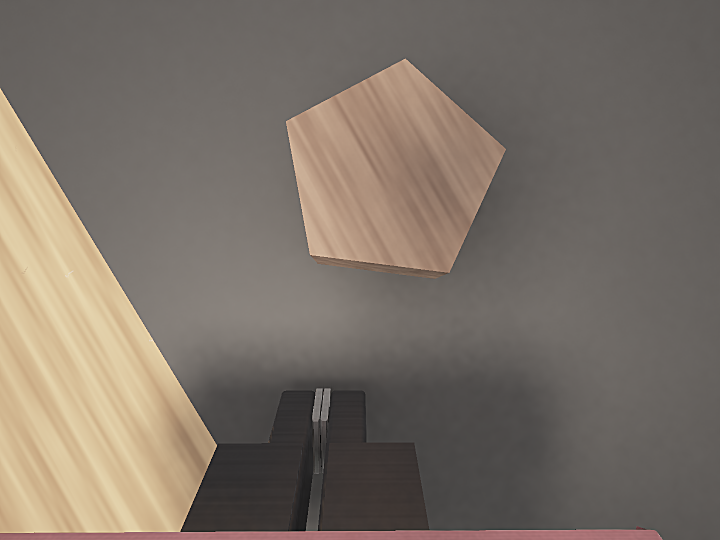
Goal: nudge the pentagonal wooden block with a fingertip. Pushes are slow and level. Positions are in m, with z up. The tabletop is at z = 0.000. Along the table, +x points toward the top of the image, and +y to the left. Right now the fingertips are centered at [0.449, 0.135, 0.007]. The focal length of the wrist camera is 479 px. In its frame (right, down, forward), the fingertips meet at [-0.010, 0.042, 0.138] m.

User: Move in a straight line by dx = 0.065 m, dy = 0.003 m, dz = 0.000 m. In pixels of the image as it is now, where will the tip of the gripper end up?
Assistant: [315, 192]

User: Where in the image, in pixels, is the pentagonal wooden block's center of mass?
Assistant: [388, 182]

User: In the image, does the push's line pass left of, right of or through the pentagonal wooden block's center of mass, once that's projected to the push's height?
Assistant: Left of it

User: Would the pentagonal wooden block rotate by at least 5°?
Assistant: Yes.
